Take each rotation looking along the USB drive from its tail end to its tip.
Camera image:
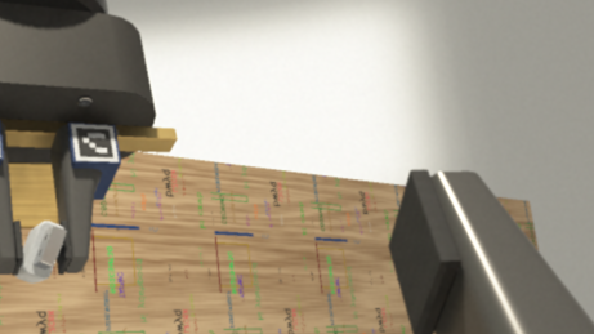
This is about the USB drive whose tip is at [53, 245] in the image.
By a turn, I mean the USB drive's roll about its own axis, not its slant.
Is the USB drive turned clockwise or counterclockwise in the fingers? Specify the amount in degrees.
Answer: Counterclockwise, 22°

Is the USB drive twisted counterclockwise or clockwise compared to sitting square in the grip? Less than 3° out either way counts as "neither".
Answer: Counterclockwise
